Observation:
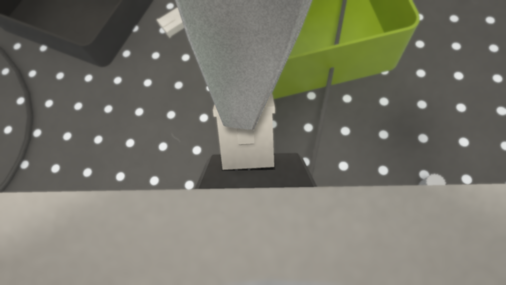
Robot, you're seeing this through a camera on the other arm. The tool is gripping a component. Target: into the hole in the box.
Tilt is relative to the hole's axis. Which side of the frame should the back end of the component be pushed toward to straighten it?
Right
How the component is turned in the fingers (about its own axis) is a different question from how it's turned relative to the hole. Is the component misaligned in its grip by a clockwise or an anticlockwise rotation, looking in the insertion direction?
Anticlockwise
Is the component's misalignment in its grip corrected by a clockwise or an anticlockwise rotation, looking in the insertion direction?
Clockwise
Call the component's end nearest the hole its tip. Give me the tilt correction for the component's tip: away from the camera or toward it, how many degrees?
Toward the camera, 12°
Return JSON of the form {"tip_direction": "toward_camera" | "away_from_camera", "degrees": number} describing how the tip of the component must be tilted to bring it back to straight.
{"tip_direction": "toward_camera", "degrees": 12}
